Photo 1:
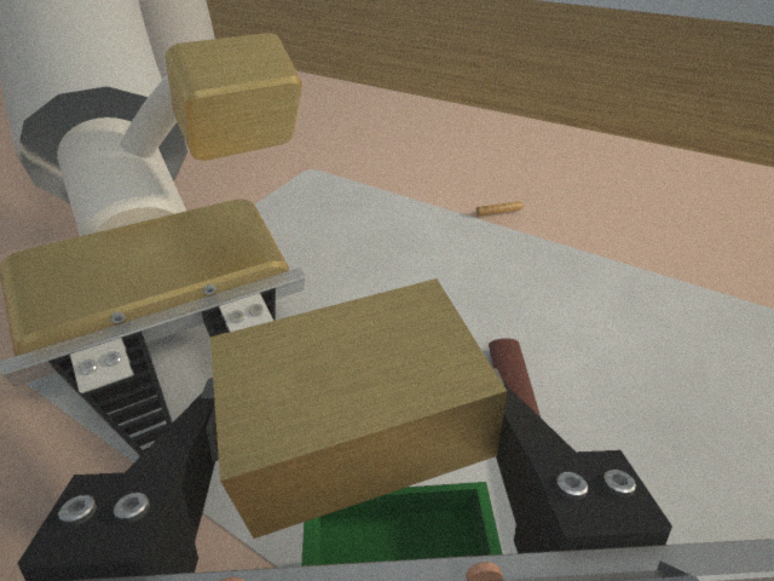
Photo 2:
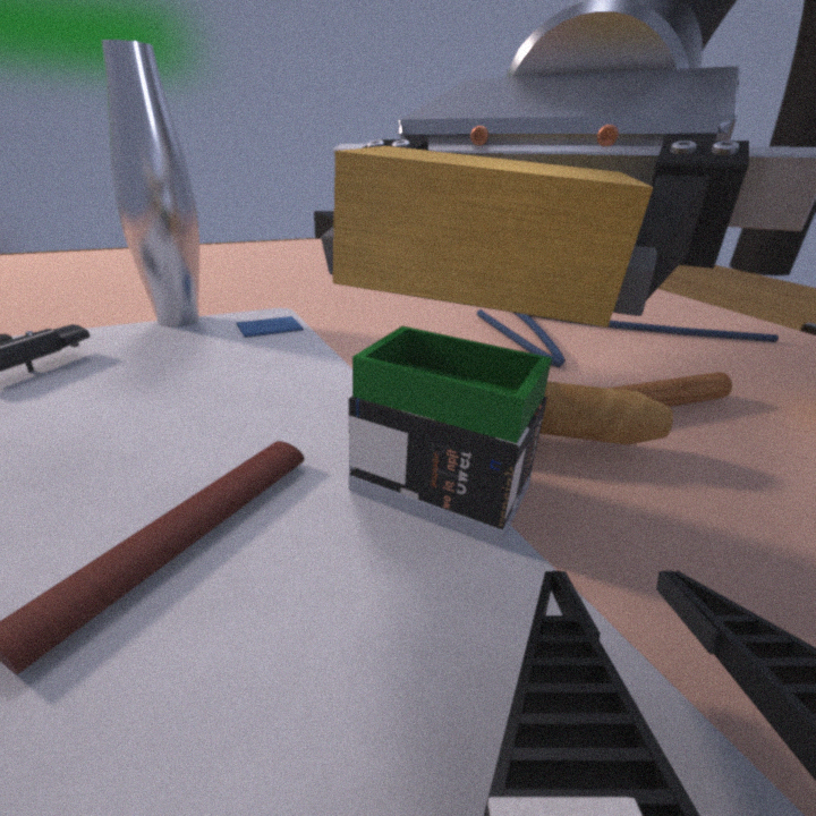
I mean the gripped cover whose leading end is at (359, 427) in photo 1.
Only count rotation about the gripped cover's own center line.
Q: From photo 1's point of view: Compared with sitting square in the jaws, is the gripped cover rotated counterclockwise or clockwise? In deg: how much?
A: 14 deg counterclockwise
